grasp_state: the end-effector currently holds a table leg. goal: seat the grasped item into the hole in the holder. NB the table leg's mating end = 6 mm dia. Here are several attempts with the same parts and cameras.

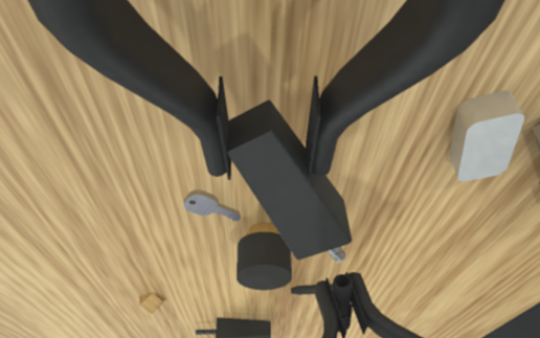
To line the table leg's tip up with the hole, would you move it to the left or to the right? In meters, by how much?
0.002 m right
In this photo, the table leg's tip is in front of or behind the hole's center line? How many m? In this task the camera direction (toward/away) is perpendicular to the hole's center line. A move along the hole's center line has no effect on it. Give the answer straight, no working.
0.004 m behind
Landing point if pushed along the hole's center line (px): [338, 274]

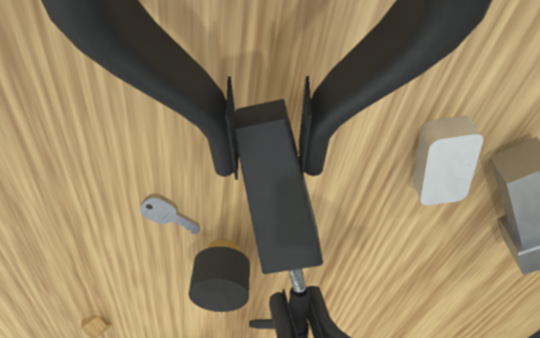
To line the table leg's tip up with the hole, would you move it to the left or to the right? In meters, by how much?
0.000 m
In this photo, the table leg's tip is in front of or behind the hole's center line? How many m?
0.002 m behind
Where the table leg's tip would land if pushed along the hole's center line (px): [299, 288]

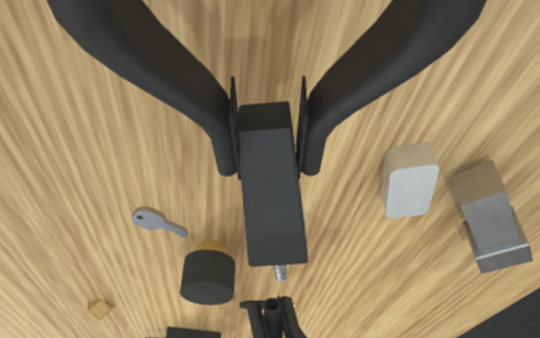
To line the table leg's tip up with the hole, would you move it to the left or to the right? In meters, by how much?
0.004 m left
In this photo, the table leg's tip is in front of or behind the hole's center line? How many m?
0.000 m
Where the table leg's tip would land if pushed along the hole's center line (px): [280, 305]

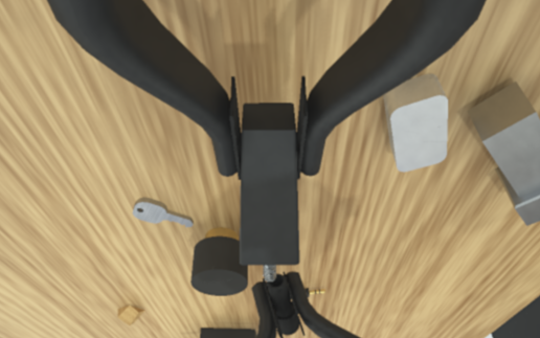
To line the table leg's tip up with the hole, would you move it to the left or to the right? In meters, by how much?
0.002 m right
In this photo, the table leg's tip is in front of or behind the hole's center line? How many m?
0.002 m behind
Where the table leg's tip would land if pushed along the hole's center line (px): [270, 278]

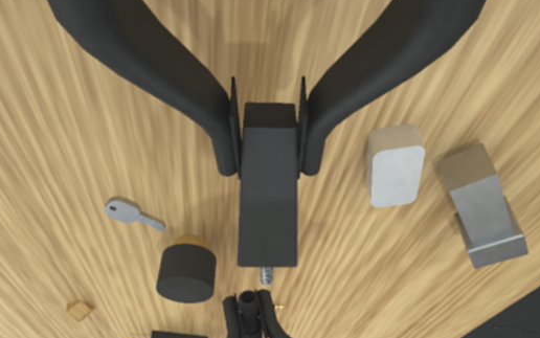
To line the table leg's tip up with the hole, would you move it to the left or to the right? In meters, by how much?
0.009 m left
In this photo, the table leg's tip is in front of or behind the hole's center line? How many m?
0.001 m behind
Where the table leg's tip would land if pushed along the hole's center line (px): [266, 293]

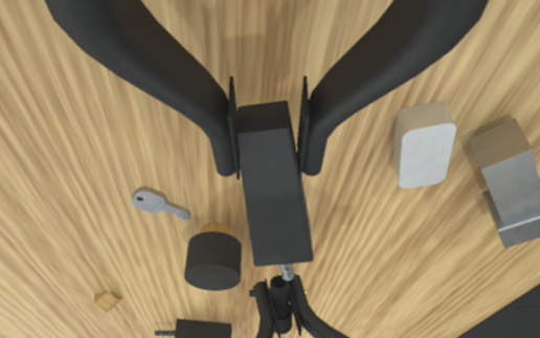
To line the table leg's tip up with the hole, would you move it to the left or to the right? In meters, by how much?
0.004 m left
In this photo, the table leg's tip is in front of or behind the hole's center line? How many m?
0.001 m in front
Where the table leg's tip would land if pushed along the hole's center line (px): [288, 283]
